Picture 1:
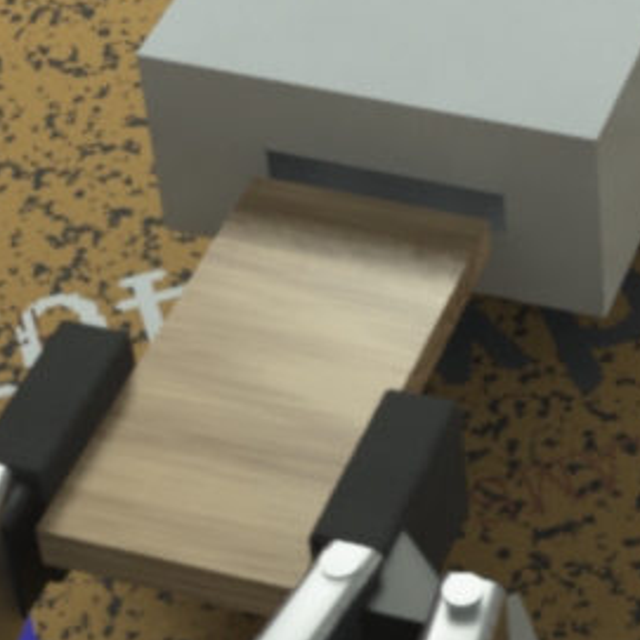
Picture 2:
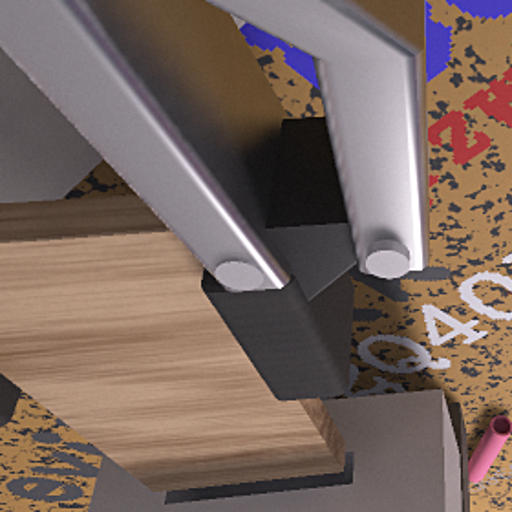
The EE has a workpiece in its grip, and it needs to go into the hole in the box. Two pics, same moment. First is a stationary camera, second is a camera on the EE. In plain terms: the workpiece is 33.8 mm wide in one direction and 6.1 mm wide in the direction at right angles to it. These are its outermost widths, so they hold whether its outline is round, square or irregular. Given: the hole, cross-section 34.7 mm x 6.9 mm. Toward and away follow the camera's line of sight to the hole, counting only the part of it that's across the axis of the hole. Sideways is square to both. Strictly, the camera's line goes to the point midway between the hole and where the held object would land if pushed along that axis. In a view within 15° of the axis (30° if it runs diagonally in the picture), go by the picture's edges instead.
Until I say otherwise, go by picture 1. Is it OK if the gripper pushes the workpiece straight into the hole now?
Yes. It's lined up and straight, so guide it straight in.
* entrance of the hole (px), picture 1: (385, 190)
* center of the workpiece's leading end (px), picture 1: (372, 213)
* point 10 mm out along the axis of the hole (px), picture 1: (358, 239)
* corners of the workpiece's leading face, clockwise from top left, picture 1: (254, 174), (489, 219), (491, 253), (259, 207)
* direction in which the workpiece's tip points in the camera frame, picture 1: [0.29, -0.57, 0.77]
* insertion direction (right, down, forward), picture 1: [0.29, -0.58, 0.76]
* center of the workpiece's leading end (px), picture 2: (252, 467)
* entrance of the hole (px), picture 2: (261, 477)
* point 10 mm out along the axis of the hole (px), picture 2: (242, 455)
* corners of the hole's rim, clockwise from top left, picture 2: (171, 470), (354, 451), (352, 483), (164, 504)
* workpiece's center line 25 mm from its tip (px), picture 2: (195, 403)
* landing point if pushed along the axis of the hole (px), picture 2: (261, 477)
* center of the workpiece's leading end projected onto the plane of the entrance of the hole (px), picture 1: (385, 190)
